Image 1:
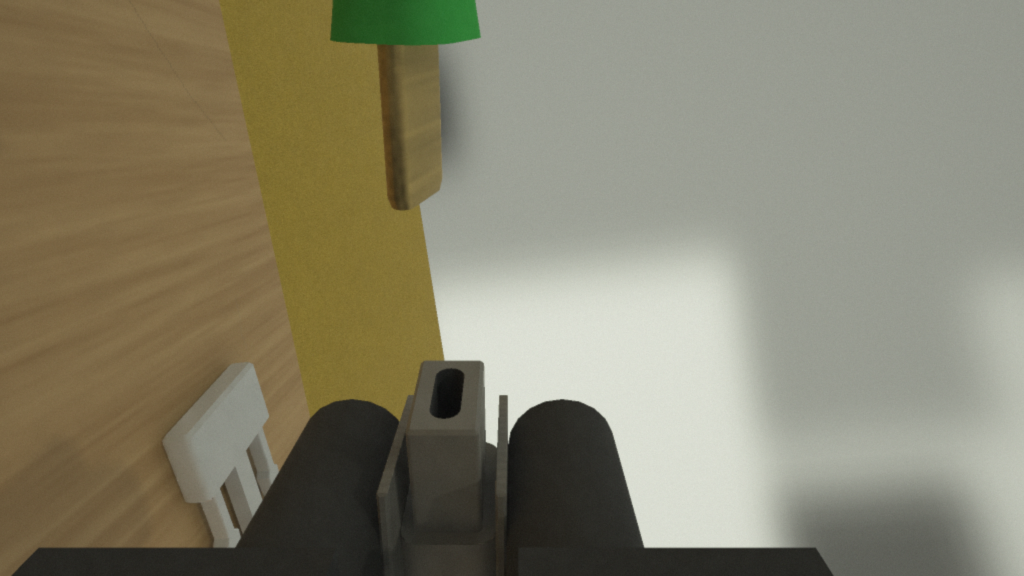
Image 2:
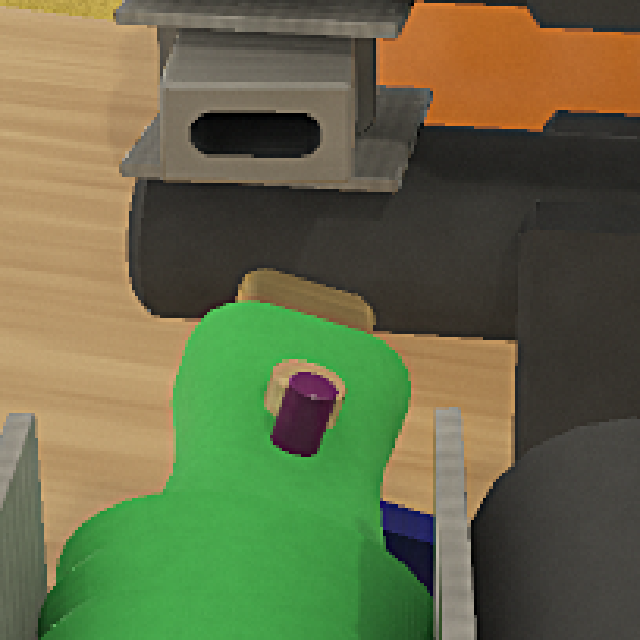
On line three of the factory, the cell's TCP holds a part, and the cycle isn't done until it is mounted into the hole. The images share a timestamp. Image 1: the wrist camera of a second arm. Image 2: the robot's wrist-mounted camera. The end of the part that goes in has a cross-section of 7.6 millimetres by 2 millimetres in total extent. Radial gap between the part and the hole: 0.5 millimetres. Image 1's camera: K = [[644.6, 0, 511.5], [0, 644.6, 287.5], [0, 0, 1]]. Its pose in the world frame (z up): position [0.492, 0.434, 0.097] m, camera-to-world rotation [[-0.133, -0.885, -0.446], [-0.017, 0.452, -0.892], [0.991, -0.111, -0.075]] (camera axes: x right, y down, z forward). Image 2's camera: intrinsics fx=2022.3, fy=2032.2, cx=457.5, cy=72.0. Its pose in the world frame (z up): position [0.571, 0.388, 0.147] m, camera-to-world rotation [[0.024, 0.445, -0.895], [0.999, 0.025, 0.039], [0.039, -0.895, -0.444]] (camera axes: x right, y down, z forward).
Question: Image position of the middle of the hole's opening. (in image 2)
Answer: (255, 134)

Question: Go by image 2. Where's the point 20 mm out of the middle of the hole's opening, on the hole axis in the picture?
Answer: (232, 261)

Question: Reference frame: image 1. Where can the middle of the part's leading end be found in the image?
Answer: (416, 197)

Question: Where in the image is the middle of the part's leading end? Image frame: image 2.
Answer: (308, 296)

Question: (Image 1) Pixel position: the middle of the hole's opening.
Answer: (447, 392)

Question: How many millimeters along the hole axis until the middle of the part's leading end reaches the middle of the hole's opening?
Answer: 22.2 mm

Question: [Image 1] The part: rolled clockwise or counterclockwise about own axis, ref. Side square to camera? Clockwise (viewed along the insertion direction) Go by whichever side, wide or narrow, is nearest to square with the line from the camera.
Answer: clockwise

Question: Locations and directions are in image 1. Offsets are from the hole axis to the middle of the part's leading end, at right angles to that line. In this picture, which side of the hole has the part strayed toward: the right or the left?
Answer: It has strayed toward the left.

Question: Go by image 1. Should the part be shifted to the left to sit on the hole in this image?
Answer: No

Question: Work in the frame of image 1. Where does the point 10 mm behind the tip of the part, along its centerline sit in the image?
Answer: (410, 67)

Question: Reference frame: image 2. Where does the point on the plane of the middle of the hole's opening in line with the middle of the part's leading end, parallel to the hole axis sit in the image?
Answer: (322, 151)

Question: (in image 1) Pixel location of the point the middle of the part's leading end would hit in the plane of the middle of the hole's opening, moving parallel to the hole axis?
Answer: (432, 419)

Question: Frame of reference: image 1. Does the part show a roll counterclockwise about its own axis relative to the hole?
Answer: no

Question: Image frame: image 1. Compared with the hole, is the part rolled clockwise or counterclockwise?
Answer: clockwise

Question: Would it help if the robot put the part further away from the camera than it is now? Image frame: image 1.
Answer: Yes

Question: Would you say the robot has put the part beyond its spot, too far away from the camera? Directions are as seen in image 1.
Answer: No

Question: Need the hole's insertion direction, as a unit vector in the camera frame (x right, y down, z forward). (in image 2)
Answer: [-0.03, -0.32, 0.95]

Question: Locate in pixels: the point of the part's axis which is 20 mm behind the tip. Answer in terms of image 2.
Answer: (277, 477)

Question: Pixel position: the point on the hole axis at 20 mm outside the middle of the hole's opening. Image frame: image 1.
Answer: (437, 205)

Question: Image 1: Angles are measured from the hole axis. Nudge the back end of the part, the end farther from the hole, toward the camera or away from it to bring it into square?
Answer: Toward the camera

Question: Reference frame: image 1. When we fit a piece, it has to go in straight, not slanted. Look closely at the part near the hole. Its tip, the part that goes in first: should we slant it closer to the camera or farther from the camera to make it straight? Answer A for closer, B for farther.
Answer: B

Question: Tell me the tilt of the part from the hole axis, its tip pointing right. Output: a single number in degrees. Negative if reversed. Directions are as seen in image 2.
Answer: 1.9
